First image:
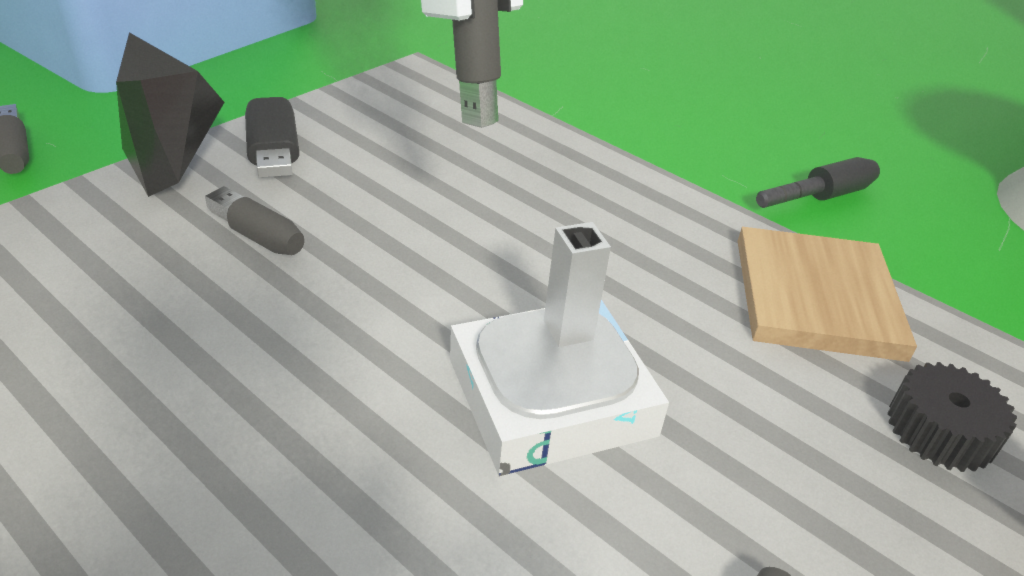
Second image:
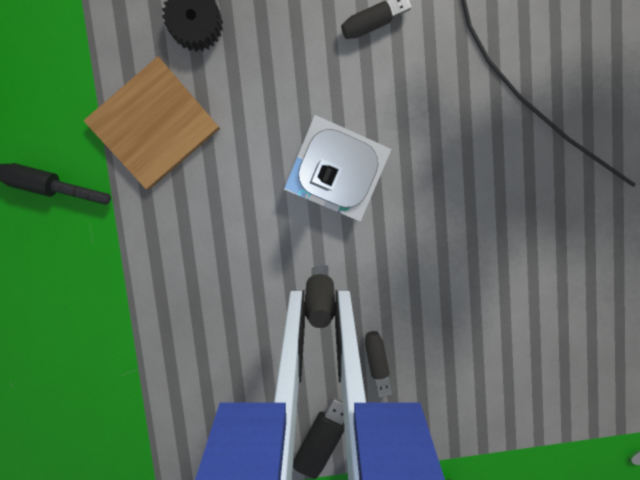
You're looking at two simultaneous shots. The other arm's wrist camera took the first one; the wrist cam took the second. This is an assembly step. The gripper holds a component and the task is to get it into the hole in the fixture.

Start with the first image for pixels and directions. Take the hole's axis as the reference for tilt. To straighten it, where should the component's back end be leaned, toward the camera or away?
It should be leaned toward the camera.
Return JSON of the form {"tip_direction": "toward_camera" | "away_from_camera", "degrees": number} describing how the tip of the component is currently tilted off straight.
{"tip_direction": "toward_camera", "degrees": 13}
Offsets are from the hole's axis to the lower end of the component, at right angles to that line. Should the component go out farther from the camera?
No
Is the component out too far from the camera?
Yes
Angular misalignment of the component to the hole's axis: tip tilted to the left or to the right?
right
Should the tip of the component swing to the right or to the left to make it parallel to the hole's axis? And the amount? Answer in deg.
left, 7 deg
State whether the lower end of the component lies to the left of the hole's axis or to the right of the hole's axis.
left
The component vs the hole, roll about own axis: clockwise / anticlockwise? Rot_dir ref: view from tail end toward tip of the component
anticlockwise
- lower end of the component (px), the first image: [481, 122]
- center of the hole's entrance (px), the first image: [582, 237]
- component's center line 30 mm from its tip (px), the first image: [474, 7]
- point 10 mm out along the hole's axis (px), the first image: [588, 203]
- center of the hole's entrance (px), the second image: [327, 174]
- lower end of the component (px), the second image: [320, 273]
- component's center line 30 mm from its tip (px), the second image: [320, 307]
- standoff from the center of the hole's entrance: 11.0 mm
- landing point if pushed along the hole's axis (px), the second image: [318, 268]
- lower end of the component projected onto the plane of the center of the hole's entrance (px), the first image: [480, 157]
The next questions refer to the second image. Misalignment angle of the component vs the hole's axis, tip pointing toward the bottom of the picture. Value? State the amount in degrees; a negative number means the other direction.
-14
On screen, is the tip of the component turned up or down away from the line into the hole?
up
